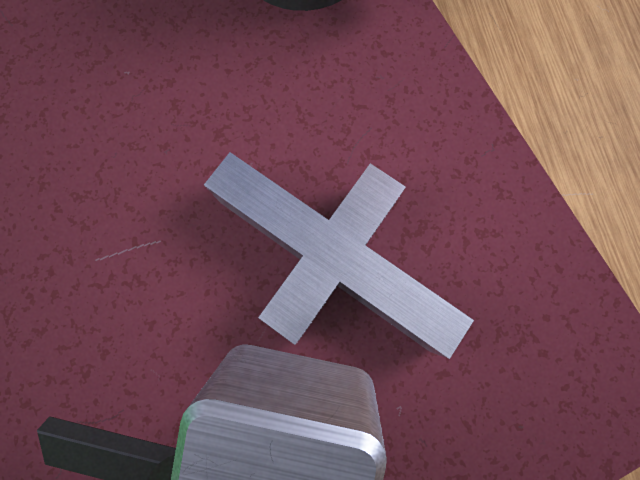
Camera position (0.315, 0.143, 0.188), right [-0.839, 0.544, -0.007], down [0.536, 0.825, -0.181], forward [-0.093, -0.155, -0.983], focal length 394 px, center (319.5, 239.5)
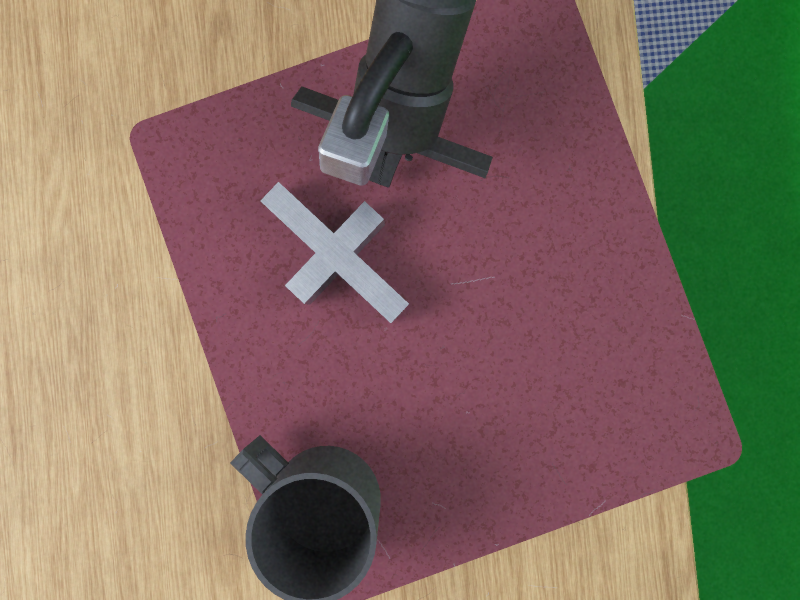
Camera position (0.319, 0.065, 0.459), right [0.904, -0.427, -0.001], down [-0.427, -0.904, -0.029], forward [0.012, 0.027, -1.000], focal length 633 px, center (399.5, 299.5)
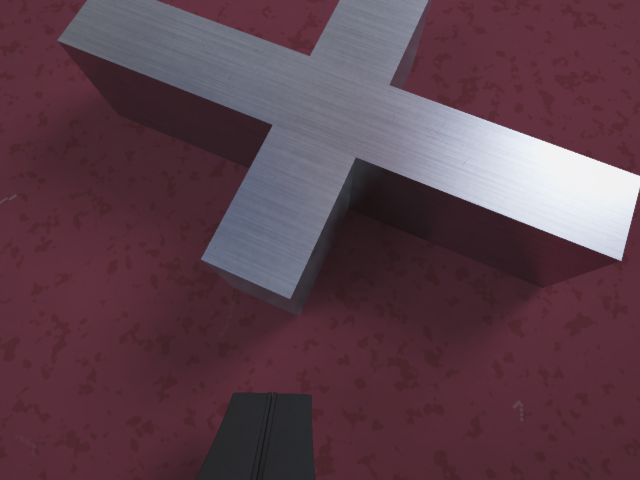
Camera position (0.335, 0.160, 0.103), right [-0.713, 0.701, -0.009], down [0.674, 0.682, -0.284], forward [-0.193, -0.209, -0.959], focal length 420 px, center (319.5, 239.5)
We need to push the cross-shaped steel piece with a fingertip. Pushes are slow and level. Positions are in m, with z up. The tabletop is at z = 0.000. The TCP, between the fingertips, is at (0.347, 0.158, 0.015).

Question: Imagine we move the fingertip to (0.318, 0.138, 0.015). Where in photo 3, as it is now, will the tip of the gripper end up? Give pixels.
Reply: (307, 233)

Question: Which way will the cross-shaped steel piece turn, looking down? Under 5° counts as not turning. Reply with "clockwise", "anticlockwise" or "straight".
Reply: straight
